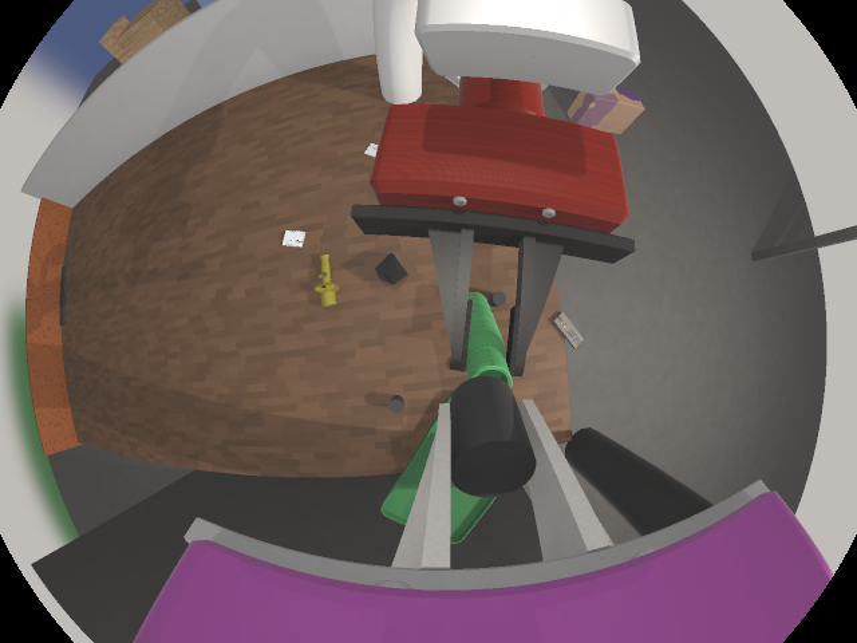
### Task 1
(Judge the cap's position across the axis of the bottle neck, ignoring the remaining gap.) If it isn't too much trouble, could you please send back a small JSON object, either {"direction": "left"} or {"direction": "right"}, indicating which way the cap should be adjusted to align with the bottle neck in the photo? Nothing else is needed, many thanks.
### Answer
{"direction": "right"}

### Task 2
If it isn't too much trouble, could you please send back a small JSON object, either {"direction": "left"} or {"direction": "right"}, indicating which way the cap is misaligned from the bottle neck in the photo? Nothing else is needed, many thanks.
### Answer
{"direction": "left"}

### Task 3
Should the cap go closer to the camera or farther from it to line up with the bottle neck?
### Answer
Farther

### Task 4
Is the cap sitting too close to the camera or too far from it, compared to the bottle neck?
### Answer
Too close

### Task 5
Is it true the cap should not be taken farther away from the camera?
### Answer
No
